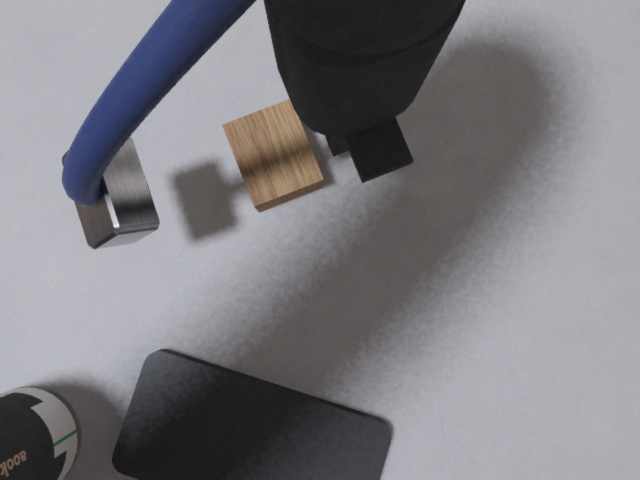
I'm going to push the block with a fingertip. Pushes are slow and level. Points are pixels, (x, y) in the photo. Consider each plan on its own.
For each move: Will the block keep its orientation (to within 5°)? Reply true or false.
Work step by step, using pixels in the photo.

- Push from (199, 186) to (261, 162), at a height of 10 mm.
Center of mass: (274, 157)
Looking along the push, its line passes 1 mm left of the center of mass.
That leaves almost no lever to turn it.
Answer: true

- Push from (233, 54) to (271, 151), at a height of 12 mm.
Center of mass: (274, 157)
The line of the push goes through the center of mass.
That leaves almost no lever to turn it.
Answer: true

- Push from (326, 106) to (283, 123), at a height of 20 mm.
Center of mass: (274, 157)
Looking along the push, its line passes 16 mm right of the center of mass.
Pushing on the right turns it counterclockwise.
Answer: false
